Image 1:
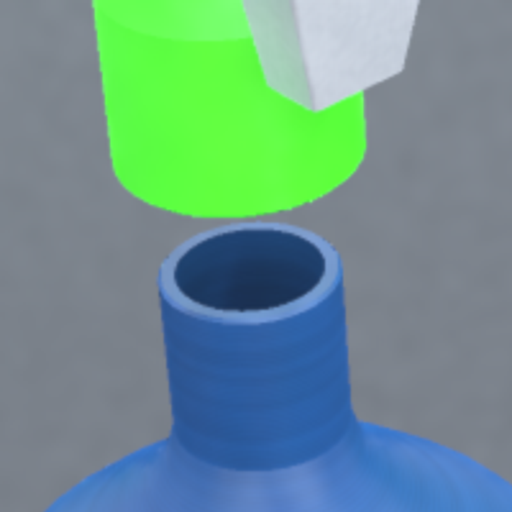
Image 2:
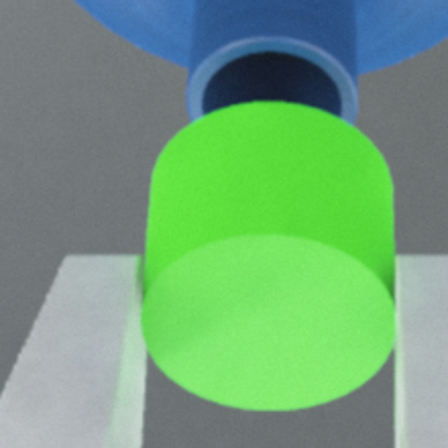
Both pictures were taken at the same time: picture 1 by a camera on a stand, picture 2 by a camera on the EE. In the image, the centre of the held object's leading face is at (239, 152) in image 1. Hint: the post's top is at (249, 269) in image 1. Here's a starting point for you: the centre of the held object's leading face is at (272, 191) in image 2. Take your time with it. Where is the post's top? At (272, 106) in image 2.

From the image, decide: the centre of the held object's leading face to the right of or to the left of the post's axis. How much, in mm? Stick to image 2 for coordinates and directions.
Right, 0.2 mm
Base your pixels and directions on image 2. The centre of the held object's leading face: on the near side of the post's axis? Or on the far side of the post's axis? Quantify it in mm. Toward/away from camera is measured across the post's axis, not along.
Far side, 0.1 mm
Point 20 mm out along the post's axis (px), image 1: (229, 36)
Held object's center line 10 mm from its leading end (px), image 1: (228, 33)
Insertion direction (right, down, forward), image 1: [0.07, 0.78, 0.63]
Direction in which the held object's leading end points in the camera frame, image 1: [0.07, 0.78, 0.62]
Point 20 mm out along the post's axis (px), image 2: (266, 280)
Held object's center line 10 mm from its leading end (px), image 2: (269, 282)
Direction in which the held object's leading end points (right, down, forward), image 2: [-0.01, -0.74, 0.67]
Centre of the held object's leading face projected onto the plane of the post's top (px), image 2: (274, 107)
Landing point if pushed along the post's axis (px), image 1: (249, 267)
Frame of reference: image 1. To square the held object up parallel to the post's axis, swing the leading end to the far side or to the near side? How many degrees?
Far side, 0.2 deg
